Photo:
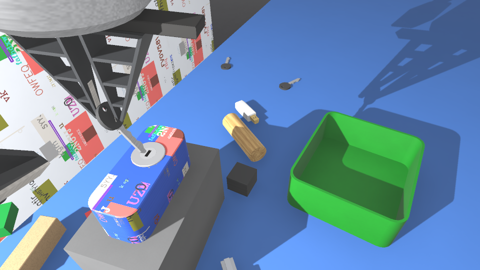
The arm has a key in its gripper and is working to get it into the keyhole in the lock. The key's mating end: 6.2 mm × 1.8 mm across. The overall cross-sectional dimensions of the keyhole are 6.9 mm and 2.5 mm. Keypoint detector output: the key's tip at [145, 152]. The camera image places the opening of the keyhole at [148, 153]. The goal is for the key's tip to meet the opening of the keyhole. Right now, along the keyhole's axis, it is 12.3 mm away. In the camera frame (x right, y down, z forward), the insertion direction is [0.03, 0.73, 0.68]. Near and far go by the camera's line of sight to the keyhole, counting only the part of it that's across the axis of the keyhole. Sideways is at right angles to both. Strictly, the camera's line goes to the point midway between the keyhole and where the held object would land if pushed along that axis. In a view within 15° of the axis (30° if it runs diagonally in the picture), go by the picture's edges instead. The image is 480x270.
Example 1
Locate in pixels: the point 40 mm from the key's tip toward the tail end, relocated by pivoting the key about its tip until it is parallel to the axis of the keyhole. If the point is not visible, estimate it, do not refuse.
[128, 107]
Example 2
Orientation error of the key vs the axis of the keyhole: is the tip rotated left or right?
right
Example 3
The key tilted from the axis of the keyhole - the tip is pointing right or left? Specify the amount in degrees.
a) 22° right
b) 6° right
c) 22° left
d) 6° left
a
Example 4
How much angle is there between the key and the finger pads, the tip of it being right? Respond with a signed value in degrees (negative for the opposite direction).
33
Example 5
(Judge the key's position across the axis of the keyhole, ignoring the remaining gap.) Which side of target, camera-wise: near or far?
Near.
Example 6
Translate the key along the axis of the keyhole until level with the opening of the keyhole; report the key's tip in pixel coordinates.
[149, 163]
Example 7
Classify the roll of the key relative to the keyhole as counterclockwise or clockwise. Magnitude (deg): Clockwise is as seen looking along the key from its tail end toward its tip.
Hard to tell from this view: somewhere between 12° clockwise and 30° counterclockwise. I'd look again from closer, or from another side.
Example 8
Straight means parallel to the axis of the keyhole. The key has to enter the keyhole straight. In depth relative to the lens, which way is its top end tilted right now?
Away from the lens
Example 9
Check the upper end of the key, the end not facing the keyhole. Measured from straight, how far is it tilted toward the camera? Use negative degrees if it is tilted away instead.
-20°
